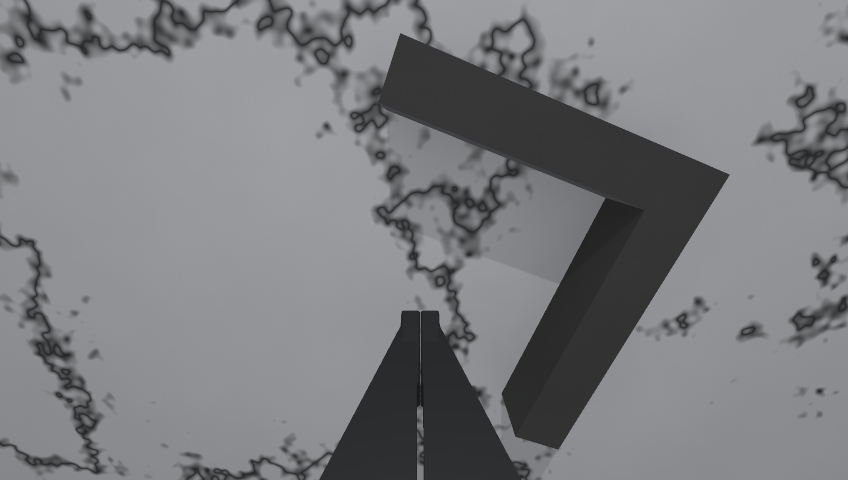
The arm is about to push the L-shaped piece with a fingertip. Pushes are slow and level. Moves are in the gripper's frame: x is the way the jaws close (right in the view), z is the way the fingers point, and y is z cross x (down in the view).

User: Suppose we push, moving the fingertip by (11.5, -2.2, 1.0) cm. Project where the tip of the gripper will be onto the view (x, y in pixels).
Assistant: (781, 255)

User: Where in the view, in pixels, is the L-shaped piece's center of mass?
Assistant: (564, 235)

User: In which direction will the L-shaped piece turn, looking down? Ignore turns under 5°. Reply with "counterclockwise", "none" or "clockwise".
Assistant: counterclockwise
